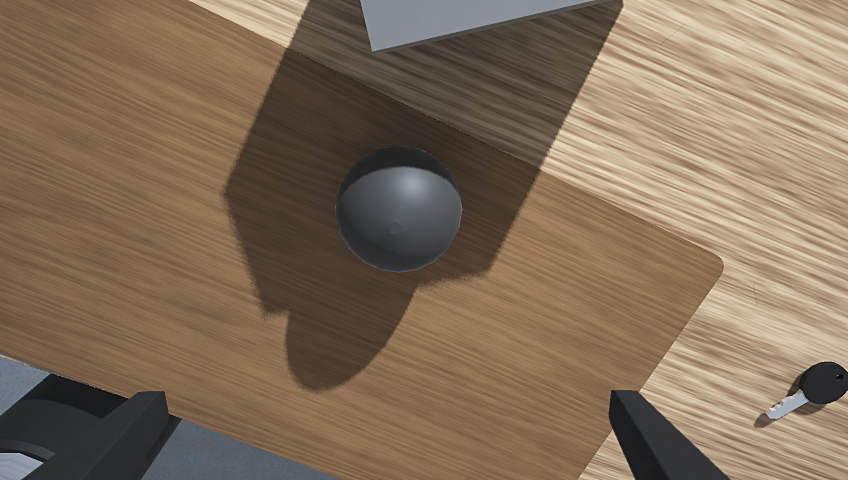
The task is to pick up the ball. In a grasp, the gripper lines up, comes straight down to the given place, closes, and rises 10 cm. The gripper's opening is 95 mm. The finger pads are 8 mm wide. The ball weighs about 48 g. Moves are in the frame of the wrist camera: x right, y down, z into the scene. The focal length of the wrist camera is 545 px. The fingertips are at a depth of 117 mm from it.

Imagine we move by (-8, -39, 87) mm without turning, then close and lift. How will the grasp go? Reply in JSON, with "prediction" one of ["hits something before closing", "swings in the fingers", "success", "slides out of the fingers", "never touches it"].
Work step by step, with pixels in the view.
Open fingertips: (255, 229) and (509, 227)
Their height above the table: 57 mm
Way in: clear.
Between the pads: nothing. They close 3 mm short of it.
Answer: {"prediction": "never touches it"}

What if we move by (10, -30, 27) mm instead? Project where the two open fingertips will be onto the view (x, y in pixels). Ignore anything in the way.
(254, 262) and (613, 259)

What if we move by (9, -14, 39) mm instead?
(261, 313) and (594, 311)

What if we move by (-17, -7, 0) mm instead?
(86, 372) and (527, 370)

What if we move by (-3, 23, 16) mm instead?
(183, 478) and (574, 478)

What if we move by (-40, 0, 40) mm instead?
(95, 362) and (423, 360)
